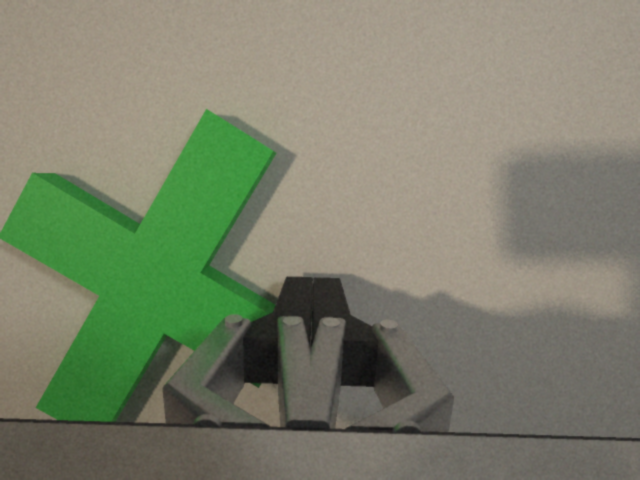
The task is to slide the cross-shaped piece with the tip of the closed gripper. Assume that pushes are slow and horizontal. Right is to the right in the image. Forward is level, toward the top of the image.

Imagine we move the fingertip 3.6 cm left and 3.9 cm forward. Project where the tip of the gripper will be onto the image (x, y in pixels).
[202, 179]

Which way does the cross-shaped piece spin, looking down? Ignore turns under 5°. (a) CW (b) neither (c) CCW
c

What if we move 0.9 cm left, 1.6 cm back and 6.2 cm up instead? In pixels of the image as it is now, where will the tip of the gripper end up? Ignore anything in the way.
[268, 446]

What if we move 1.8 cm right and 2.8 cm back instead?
[363, 373]
